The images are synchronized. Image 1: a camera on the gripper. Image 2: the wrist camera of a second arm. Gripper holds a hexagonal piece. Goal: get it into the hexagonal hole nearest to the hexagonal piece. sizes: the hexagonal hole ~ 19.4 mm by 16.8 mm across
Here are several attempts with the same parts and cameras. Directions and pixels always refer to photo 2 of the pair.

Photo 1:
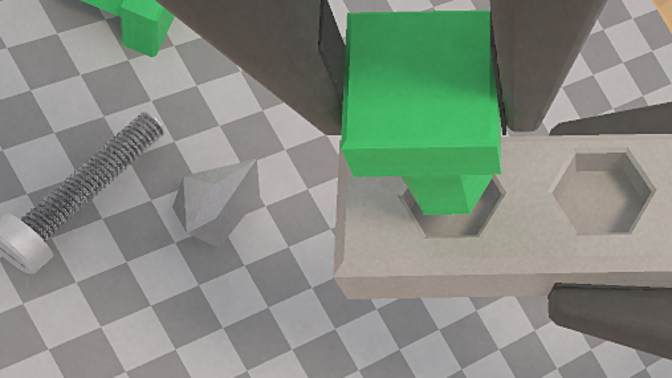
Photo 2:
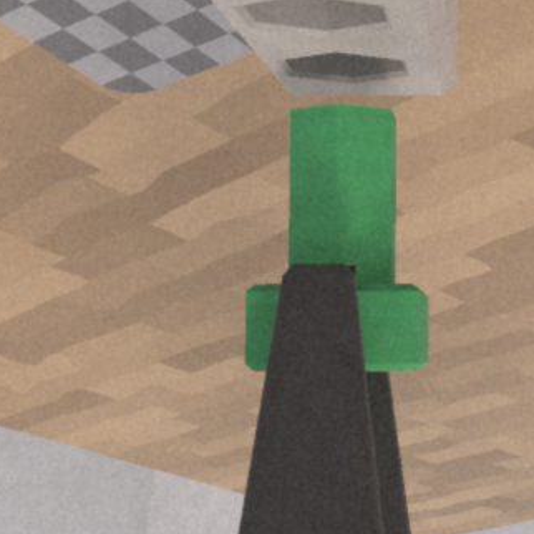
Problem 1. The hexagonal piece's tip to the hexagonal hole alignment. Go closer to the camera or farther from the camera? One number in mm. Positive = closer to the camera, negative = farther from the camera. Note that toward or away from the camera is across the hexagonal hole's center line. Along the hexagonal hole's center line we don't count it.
0.0

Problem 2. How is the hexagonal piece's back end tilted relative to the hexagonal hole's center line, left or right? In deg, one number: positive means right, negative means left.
0

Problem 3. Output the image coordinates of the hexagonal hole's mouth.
(344, 68)

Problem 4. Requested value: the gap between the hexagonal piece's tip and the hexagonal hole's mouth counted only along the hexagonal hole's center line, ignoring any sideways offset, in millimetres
6.7 mm

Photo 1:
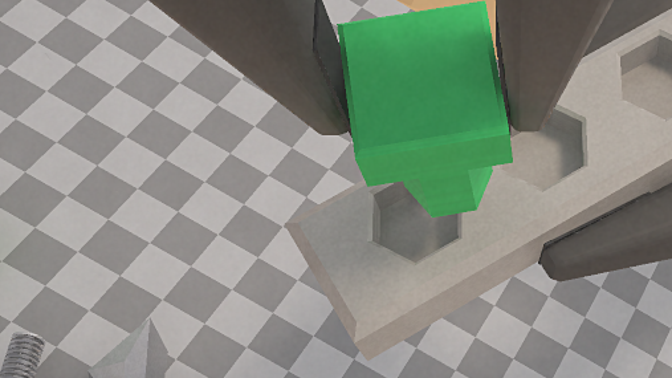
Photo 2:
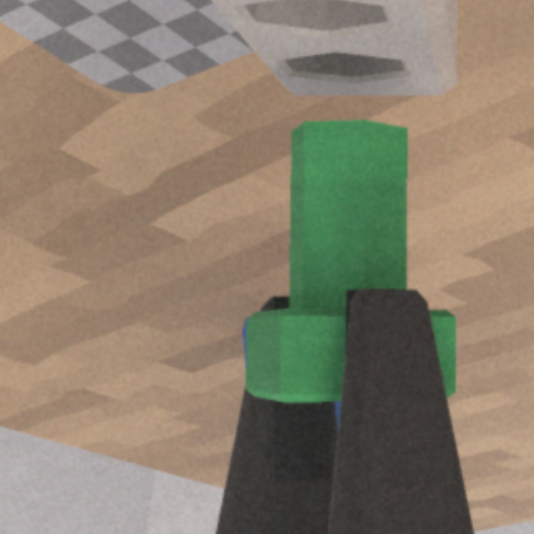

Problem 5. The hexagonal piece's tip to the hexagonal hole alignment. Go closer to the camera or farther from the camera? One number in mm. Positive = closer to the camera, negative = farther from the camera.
-8.2

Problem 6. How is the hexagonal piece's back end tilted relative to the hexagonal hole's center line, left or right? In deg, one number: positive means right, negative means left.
0

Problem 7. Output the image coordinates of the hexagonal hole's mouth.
(344, 68)

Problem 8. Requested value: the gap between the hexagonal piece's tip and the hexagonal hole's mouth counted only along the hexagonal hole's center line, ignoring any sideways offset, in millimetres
10.4 mm
